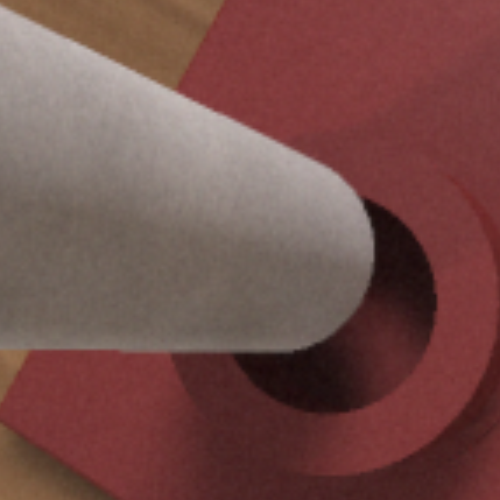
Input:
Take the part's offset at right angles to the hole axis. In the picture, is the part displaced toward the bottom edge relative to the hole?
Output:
No

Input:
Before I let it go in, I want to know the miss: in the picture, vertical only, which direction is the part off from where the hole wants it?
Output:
Up

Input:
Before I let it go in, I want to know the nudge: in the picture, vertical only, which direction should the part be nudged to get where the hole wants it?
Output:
Down

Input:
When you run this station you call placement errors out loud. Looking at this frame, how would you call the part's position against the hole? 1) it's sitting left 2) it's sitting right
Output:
1

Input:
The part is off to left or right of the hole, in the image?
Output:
Left
